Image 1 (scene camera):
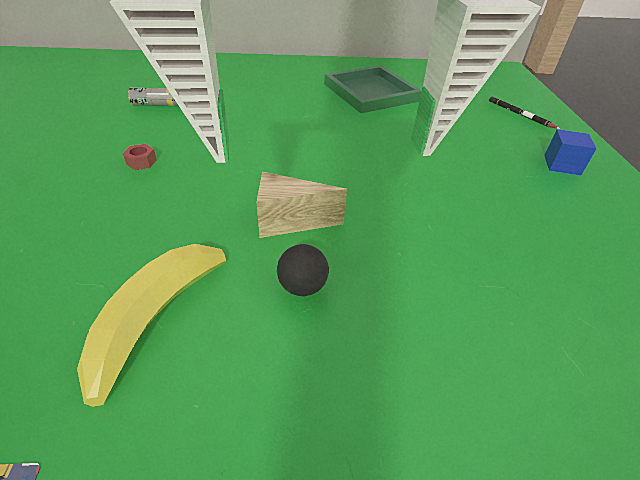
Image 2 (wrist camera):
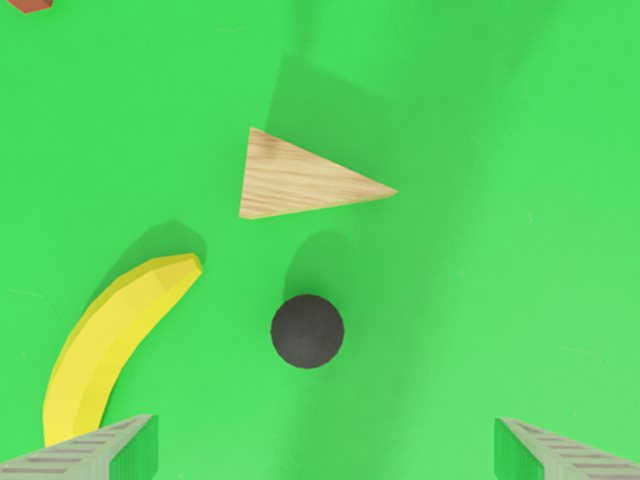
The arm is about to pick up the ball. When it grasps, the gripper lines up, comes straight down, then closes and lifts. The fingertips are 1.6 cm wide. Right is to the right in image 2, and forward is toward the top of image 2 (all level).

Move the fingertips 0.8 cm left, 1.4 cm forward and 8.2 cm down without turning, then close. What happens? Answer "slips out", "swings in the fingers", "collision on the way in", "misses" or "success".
misses

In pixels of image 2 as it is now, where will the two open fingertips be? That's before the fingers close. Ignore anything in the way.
(201, 335) and (414, 336)

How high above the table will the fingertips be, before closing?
4.0 cm
